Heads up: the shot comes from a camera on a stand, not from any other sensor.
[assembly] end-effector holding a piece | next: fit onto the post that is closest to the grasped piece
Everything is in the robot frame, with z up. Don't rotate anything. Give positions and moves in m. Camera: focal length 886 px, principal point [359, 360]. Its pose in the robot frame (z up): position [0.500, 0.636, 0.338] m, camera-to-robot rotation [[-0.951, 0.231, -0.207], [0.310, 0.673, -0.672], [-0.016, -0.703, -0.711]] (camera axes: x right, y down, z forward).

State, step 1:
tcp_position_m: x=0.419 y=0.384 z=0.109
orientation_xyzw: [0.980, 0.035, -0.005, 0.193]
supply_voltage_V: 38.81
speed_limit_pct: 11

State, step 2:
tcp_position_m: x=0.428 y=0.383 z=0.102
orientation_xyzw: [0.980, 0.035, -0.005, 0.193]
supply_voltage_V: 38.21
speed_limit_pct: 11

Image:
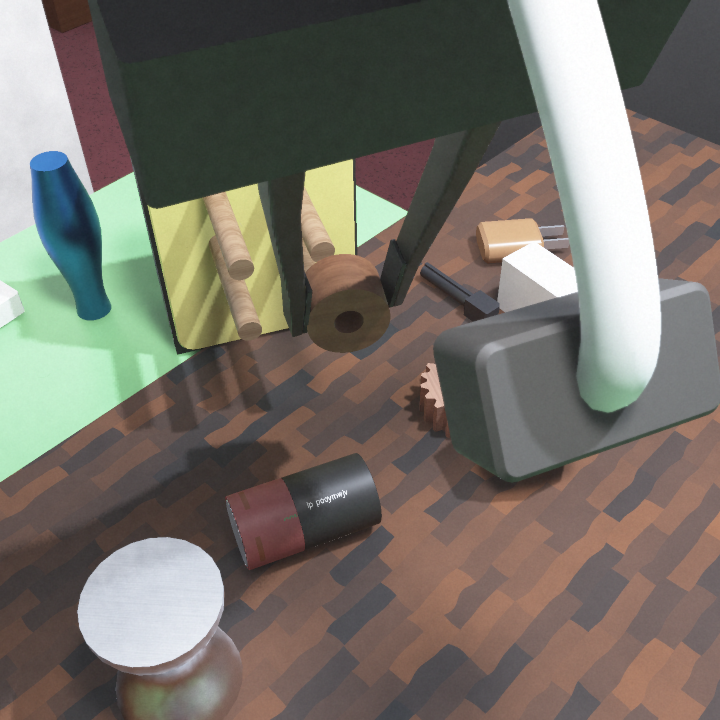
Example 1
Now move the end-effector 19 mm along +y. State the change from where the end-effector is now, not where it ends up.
x=0.000 y=0.019 z=0.000
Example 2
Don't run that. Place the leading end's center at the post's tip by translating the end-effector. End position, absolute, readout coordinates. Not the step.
x=0.428 y=0.360 z=0.102
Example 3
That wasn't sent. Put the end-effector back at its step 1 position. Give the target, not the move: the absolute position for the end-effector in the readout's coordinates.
x=0.419 y=0.384 z=0.109
